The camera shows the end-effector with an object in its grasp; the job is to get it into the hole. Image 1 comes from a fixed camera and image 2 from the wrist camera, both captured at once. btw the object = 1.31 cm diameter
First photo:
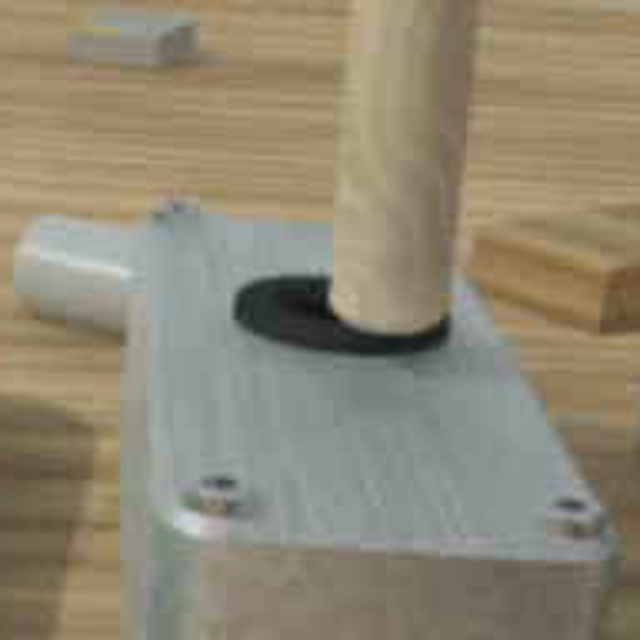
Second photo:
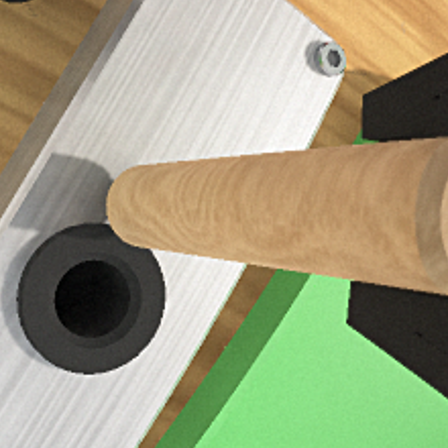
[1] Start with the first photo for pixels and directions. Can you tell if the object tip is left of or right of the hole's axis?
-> Right
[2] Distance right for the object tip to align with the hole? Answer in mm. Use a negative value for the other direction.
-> -5.3
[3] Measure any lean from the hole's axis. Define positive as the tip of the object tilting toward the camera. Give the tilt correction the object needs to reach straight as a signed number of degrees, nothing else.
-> 5
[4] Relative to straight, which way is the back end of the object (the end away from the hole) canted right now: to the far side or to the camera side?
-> Camera side
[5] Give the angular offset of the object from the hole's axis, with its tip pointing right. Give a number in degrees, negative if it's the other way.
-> 3
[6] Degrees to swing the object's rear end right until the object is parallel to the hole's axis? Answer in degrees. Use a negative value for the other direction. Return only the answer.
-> 3
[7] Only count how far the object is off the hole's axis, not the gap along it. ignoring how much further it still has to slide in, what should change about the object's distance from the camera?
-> make it farther
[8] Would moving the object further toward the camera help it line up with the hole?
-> No
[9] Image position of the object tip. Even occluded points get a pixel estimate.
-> (388, 317)
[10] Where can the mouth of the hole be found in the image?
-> (343, 303)
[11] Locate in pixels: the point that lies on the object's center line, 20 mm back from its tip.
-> (404, 133)
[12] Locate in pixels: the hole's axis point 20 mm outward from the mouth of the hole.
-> (364, 129)
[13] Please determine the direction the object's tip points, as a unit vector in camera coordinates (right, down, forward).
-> [-0.01, 0.84, 0.54]
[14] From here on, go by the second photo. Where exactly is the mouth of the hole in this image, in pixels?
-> (95, 300)
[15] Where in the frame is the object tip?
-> (140, 205)
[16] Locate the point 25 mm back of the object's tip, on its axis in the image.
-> (221, 208)
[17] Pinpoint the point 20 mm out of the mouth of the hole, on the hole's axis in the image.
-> (135, 325)
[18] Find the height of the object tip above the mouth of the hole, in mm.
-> 3.4 mm
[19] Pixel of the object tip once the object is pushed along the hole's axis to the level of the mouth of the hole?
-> (133, 205)
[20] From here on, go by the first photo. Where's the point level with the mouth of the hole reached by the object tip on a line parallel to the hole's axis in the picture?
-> (384, 347)
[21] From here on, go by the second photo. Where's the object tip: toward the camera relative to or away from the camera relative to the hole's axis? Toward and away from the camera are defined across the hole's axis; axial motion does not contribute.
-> Away
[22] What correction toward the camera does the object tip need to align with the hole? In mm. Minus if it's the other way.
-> 0.8
